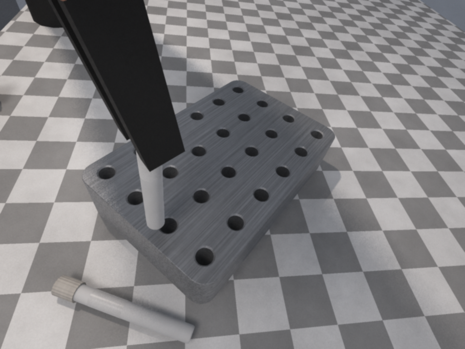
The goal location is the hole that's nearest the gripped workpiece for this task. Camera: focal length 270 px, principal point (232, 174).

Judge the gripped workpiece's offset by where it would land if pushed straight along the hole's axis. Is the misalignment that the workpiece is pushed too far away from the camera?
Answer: No
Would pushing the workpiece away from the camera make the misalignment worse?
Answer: No
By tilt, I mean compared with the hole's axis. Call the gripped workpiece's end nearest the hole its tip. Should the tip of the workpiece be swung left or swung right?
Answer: It should be swung right.
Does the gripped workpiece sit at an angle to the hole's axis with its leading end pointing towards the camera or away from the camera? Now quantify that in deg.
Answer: Towards, 1°
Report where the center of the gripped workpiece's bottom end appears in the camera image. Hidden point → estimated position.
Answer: (155, 222)
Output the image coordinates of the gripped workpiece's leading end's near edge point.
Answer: (156, 229)
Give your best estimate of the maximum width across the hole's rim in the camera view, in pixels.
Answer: 18 px
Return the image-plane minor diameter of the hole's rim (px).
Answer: 15 px
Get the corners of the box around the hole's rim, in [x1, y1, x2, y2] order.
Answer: [159, 217, 177, 232]
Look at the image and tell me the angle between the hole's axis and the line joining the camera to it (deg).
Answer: 29°
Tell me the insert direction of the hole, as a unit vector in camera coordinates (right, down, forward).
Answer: [-0.13, 0.63, 0.77]
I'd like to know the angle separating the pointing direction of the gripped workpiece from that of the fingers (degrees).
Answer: 13°
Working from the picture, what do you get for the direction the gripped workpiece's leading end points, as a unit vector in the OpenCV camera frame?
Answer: [-0.16, 0.65, 0.74]
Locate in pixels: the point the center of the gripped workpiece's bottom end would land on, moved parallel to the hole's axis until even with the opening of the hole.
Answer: (157, 230)
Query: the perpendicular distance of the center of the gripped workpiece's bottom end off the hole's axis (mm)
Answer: 7.1 mm
